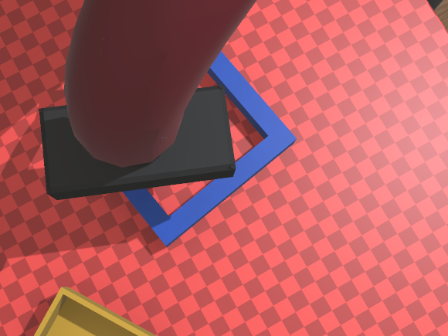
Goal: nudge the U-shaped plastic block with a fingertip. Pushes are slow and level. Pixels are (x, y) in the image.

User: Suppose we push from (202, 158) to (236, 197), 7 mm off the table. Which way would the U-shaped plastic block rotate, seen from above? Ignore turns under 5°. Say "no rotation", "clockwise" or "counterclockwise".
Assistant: no rotation
